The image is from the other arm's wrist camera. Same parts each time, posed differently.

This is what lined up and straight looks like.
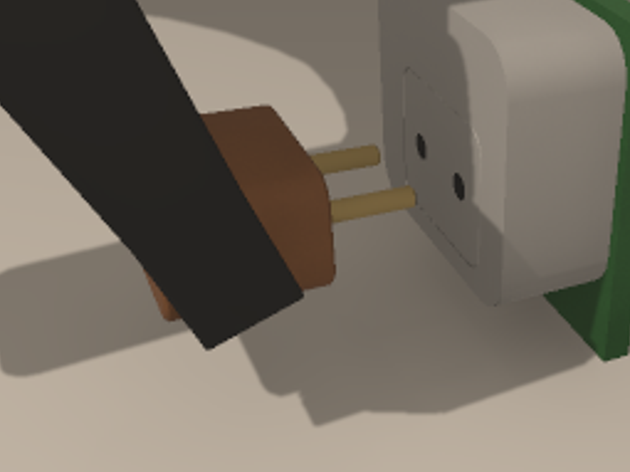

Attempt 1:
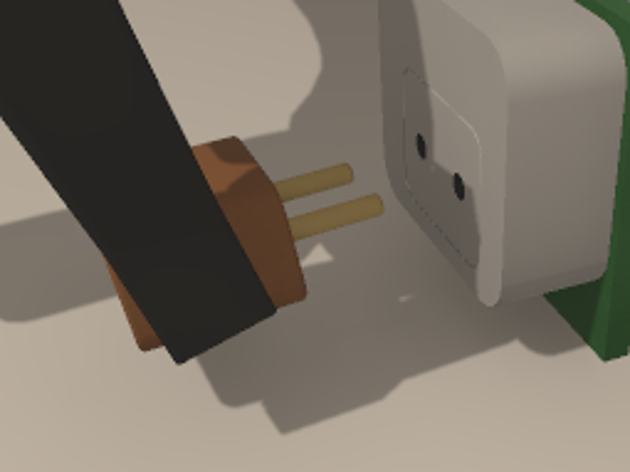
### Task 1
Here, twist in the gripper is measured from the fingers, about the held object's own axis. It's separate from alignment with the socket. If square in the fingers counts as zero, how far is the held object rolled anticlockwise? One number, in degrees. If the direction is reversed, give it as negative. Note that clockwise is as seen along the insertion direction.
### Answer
0.2

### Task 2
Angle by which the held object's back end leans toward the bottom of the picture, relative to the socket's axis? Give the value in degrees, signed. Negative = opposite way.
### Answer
5.5
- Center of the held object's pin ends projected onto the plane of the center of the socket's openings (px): (436, 173)
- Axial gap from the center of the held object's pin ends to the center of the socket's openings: 15.3 mm

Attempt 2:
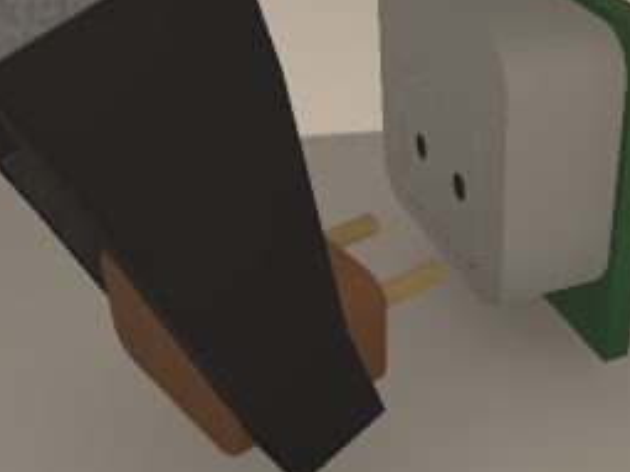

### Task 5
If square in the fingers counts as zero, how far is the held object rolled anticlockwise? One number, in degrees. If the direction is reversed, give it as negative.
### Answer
0.0

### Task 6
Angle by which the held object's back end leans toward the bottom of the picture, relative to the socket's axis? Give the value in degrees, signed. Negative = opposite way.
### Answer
9.6
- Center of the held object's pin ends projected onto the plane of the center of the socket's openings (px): (471, 231)
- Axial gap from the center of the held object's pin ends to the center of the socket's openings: 13.8 mm

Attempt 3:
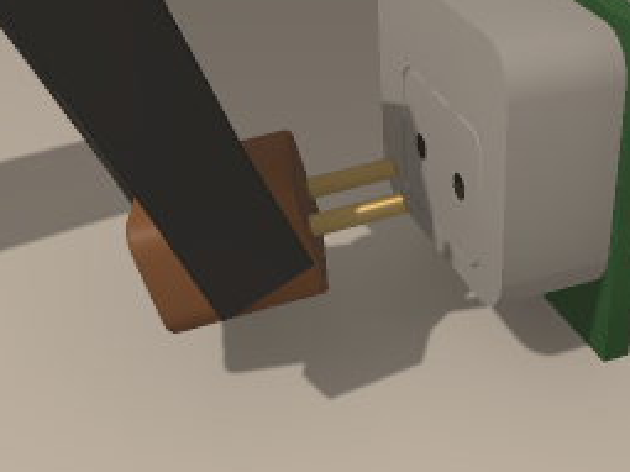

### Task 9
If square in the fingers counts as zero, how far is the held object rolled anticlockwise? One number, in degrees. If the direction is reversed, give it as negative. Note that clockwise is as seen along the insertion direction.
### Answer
-10.6

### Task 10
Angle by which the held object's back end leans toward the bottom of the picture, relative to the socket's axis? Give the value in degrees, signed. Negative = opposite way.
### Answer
4.0
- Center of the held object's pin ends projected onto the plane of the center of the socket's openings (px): (436, 176)
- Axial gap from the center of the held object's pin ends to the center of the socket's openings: 7.8 mm
